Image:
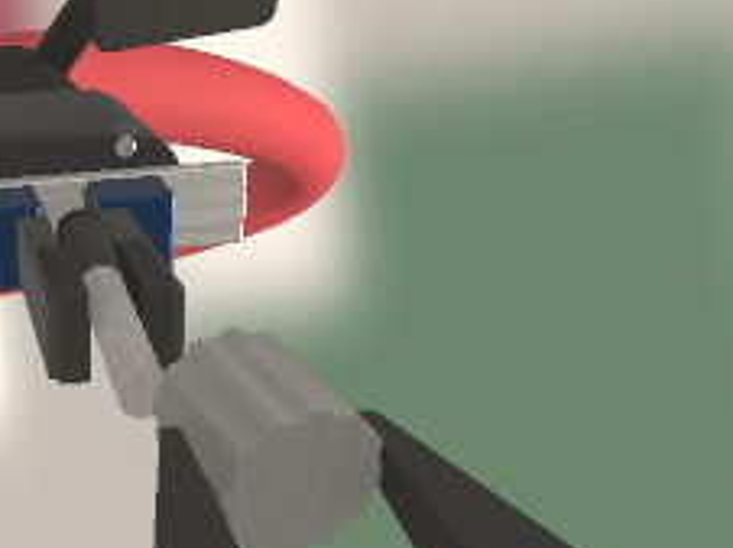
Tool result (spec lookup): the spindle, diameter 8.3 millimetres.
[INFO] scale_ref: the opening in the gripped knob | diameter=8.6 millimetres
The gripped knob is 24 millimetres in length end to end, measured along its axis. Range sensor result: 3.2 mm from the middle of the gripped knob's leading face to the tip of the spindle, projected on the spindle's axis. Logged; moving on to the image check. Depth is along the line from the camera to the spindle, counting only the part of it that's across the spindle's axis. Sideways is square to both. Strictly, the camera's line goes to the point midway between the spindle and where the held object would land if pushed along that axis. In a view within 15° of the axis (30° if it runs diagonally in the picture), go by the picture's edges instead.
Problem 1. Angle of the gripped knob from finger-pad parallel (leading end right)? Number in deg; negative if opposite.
-9.9
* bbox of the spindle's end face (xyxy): [118, 375, 170, 418]
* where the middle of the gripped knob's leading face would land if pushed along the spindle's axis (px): (217, 384)
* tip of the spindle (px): (144, 397)
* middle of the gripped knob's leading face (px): (223, 395)
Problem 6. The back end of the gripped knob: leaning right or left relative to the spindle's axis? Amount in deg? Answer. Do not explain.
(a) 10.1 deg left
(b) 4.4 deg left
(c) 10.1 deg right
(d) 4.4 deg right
c
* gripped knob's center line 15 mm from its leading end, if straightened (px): (253, 456)
